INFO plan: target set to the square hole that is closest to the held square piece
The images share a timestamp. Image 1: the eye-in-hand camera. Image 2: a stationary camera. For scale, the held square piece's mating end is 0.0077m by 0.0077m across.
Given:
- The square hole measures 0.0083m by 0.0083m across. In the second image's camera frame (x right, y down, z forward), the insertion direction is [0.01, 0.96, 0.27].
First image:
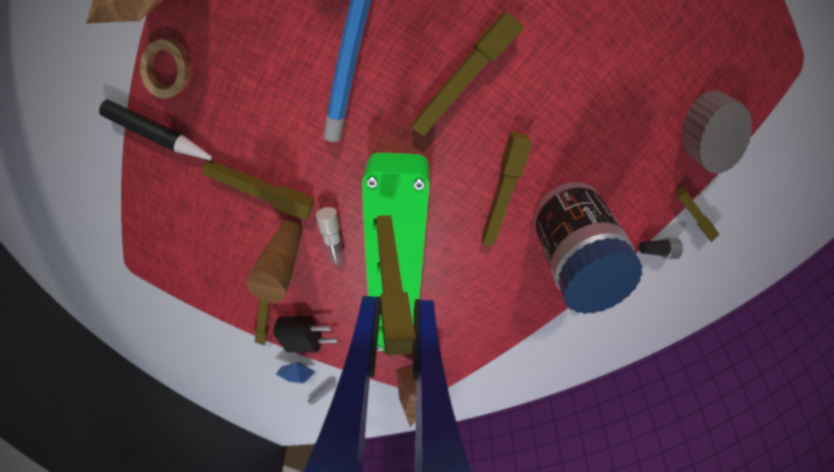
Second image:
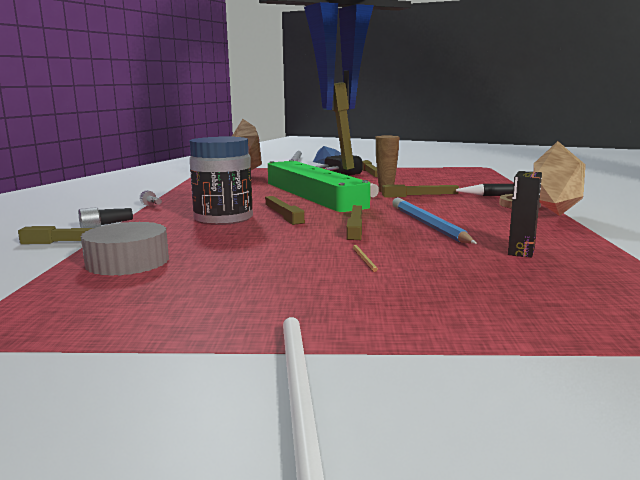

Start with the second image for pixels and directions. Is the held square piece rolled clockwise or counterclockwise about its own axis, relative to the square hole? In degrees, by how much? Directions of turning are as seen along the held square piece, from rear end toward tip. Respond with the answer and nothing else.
Clockwise, 2 deg
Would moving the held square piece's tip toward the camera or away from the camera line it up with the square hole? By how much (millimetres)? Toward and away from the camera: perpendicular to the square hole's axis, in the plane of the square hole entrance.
Away, 11.0 mm
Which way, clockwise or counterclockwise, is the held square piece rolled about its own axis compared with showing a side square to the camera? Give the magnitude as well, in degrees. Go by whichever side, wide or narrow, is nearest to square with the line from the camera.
Can't tell exactly from this view: somewhere between 4 deg clockwise and 52 deg counterclockwise. A closer look or another angle would help.
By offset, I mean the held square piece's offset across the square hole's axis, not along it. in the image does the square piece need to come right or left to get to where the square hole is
left
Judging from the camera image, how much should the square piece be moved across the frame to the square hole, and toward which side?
3.2 mm toward the left
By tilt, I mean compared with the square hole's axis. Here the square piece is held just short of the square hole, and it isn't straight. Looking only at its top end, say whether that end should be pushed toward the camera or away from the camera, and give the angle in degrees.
Away from the camera, 4°
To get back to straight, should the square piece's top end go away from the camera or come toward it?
Away
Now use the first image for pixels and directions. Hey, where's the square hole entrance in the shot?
(380, 224)
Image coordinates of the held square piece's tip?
(383, 221)
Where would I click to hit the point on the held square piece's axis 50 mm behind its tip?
(392, 294)
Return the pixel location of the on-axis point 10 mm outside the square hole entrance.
(378, 235)
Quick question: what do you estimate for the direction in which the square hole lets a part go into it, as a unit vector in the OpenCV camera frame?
[0.01, -0.63, 0.78]
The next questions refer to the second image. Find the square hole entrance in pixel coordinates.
(345, 178)
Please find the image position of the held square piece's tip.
(348, 168)
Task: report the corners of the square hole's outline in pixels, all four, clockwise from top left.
(339, 178), (346, 177), (351, 178), (343, 179)
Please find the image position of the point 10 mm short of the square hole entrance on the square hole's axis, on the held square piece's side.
(345, 167)
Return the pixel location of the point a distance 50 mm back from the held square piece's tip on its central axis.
(341, 113)
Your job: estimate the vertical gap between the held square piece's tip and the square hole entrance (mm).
11.4 mm
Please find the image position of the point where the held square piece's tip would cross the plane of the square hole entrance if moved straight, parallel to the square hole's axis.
(348, 180)
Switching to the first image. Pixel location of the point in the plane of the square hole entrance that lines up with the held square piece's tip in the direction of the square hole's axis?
(385, 208)
